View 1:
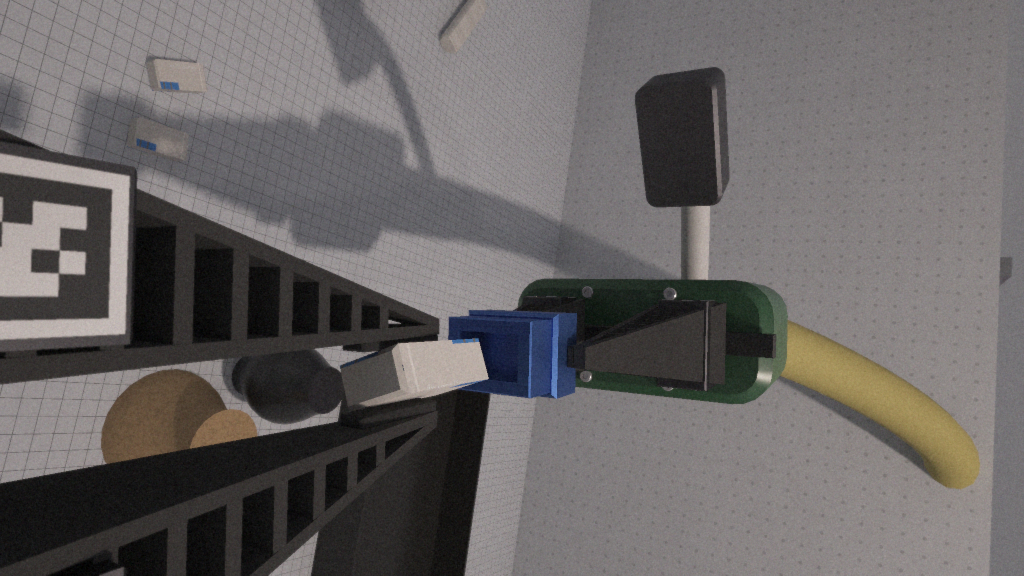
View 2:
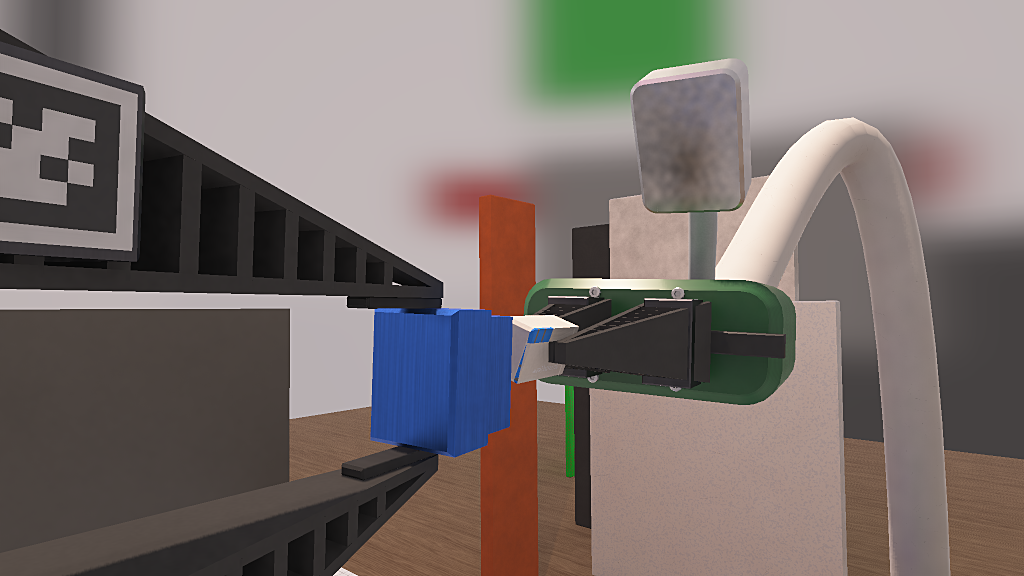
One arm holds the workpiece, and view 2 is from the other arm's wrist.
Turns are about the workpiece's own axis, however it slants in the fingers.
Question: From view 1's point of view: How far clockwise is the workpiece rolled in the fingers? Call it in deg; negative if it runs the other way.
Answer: -20
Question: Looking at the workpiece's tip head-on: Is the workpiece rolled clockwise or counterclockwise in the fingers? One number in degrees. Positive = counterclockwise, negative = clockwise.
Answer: -20
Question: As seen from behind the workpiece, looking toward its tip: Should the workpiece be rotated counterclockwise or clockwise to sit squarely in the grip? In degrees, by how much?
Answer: Clockwise, 20°
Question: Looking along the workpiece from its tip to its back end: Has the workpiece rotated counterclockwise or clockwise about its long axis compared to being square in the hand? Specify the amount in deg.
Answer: Clockwise, 20°
